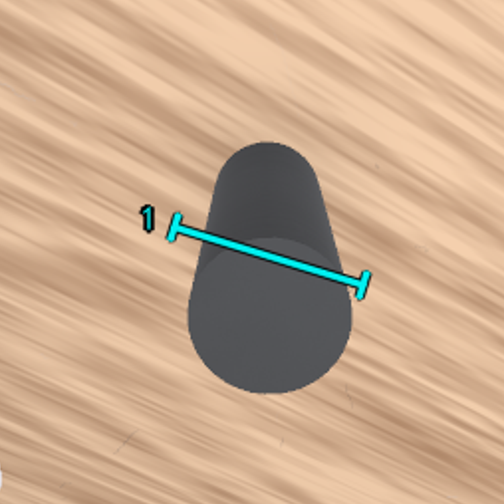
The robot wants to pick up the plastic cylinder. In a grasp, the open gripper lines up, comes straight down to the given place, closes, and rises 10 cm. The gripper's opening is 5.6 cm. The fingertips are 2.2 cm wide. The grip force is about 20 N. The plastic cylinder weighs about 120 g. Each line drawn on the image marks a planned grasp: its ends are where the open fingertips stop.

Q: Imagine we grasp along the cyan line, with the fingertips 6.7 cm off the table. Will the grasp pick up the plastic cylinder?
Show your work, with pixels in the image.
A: Open fingertips: (174, 227) and (362, 285)
Way in: clear.
The fingers overlap it by 4.8 cm from their tips.
Width at the pads: 3.8 cm
Once gripped, the pads press on it head-on.
Weight: about 120 g
Center of mass: (268, 247), 0.0 cm horizontally from the middle of where it's gripped
The pads can hold that.
Answer: Yes.
